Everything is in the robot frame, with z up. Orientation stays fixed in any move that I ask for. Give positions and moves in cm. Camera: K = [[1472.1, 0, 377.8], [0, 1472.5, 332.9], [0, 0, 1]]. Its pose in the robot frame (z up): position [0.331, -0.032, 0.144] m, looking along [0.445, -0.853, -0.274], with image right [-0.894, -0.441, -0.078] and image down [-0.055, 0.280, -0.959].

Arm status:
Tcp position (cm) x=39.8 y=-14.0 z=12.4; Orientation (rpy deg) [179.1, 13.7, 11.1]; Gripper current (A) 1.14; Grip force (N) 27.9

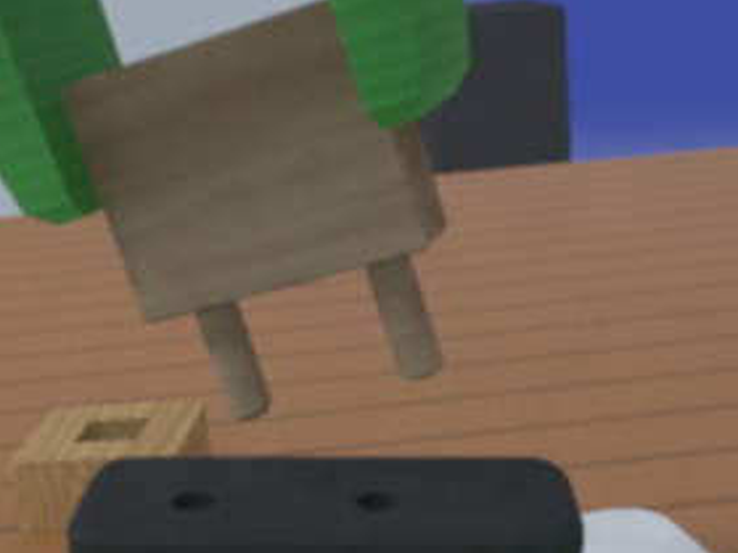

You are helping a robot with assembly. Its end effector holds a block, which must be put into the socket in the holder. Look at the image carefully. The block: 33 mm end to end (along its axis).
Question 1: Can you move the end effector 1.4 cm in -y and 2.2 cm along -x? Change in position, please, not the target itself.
x=-2.2 y=-1.4 z=0.0
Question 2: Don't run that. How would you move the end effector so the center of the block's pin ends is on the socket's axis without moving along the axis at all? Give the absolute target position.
x=40.3 y=-13.9 z=12.4
